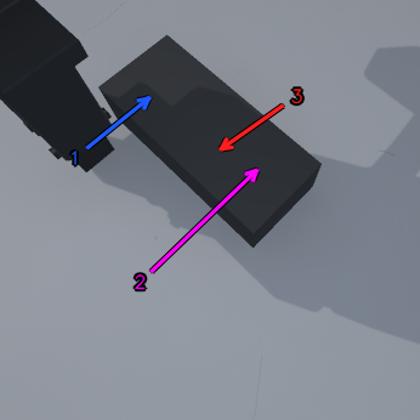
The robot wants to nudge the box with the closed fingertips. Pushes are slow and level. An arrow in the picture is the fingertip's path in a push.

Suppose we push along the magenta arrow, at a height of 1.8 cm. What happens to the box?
It slides, and turns counterclockwise by about 30° (seen from above).
